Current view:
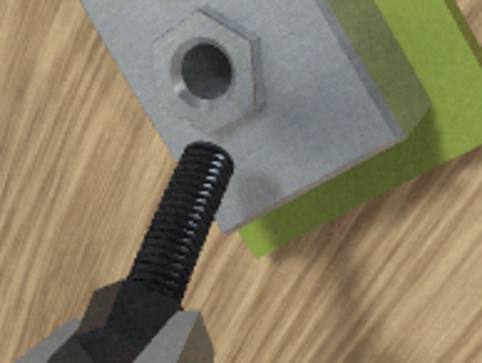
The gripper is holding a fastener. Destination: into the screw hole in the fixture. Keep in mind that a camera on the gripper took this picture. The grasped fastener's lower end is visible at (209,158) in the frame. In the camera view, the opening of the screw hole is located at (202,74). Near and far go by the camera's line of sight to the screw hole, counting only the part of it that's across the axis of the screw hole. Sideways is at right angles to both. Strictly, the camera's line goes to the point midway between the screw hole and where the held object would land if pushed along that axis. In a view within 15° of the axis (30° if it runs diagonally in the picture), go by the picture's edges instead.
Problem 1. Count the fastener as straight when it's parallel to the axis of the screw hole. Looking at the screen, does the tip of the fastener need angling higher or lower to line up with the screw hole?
Lower
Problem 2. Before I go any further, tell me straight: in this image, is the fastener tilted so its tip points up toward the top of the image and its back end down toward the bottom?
Yes
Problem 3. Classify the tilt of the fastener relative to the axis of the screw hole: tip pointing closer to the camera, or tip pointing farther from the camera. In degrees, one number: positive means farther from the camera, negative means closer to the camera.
-15
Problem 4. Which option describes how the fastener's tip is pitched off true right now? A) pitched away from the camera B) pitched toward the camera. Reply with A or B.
B
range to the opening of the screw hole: 18.9 cm
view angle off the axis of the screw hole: 32°
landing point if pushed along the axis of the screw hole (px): (236,137)
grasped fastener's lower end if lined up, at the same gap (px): (172,91)
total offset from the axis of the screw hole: 16.3 mm
